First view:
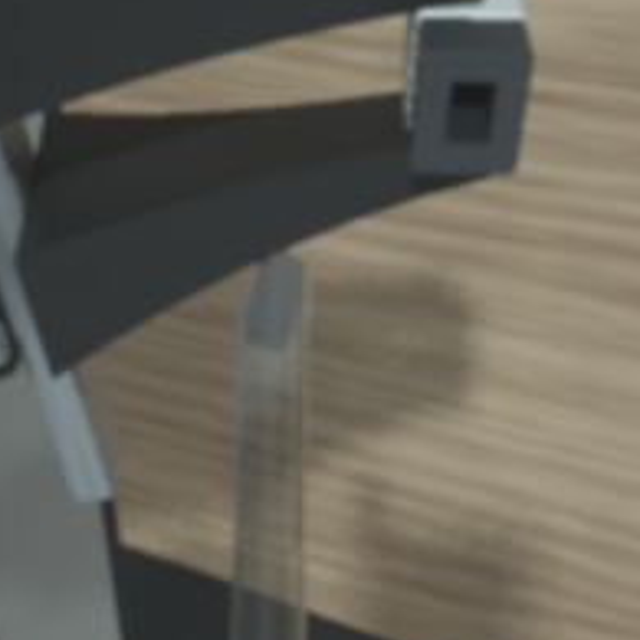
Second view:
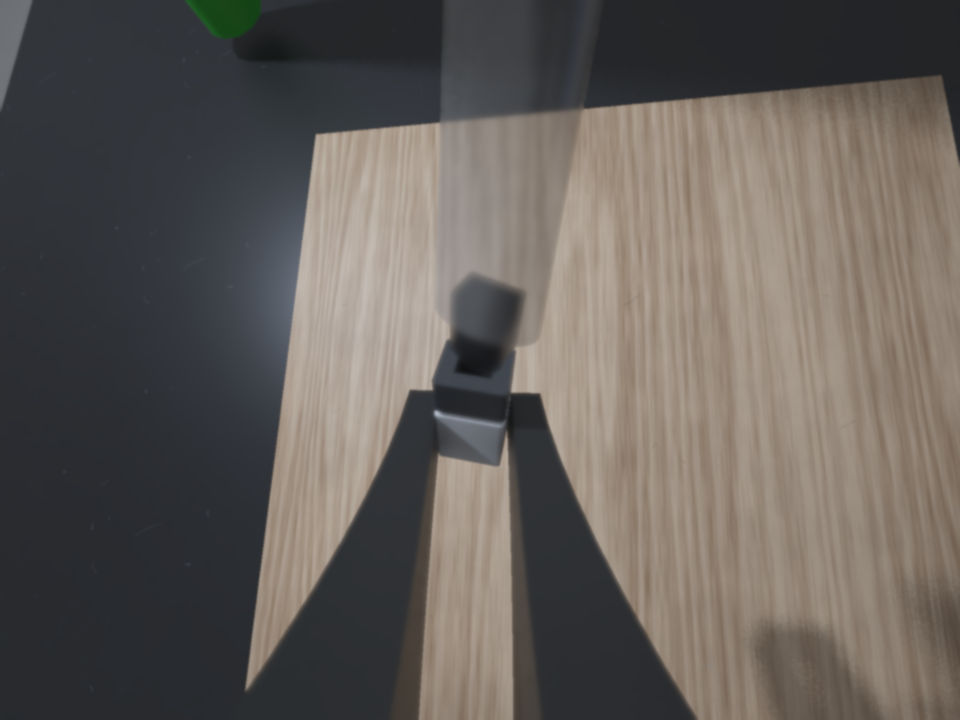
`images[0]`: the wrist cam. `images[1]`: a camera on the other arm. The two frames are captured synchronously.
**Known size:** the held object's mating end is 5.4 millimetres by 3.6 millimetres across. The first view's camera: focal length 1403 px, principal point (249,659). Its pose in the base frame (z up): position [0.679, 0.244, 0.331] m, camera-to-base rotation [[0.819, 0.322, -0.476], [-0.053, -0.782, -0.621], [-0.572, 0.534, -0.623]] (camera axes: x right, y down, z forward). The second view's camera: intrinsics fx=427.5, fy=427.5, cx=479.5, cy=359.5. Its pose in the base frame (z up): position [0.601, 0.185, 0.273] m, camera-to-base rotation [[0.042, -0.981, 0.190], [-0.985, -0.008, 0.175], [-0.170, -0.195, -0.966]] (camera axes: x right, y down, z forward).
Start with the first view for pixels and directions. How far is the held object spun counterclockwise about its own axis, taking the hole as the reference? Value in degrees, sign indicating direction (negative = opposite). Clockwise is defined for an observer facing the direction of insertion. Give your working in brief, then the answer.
Across its tip, its midline runs from (266,258) to (283,262)
Matched to the hole, that would run from (265,260) to (283,260)
So it's rolled about 16° clockwise
=> -16
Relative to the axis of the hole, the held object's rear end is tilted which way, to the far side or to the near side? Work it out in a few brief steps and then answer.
If it were straight, the held object would be seen about 31° from end-on
It's seen about 34° from end-on
Its rear end leans 34 - 31 = 3° to the far side, so its tip points to the near side
=> far side
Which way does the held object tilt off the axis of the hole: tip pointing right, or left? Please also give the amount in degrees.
0°
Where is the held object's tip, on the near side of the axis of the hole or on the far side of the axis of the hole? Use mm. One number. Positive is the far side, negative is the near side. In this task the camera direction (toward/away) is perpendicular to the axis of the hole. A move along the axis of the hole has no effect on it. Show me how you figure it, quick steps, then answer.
The first view: tip at (274,260), hole at (470,113)
The second view: tip at (481,366), hole at (475,365)
Let g be the gap along the axis, d the offset away from the first view's camera, and s the offset to the right in the first view
s ≈ -19.2 mm
In the first view it looks 8.4 mm out along the axis: 0.44 g + 0.89 d + 0.13 s = 8.4
In the second view it looks -0.1 mm out along the axis: 0.67 g - 0.05 d + 0.74 s = -0.1
Solving: g = 21.2 mm, d = 1.8 mm
=> +1.8
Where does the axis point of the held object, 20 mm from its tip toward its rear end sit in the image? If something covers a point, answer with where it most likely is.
(271,401)
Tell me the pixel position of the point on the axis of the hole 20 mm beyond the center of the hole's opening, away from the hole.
(487,217)
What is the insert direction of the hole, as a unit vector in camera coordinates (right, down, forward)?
[0.04, -0.73, 0.69]
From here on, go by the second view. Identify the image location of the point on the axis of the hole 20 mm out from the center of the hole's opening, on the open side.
(476,265)
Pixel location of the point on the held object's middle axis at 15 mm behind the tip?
(494,235)
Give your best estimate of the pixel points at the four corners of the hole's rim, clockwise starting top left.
(460,353), (495,359), (490,377), (454,371)
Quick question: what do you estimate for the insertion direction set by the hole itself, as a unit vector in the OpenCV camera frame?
[-0.02, 0.68, 0.73]
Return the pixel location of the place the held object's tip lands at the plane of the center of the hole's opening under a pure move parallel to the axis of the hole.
(478,468)
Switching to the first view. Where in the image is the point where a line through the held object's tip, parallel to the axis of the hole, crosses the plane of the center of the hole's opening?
(279,149)
